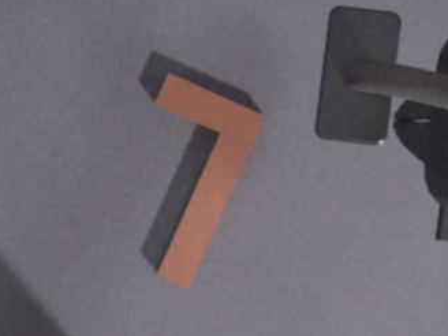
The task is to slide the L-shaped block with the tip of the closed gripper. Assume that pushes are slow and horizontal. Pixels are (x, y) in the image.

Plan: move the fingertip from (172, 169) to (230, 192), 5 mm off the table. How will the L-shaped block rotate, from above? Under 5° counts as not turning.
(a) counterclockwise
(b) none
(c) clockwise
a
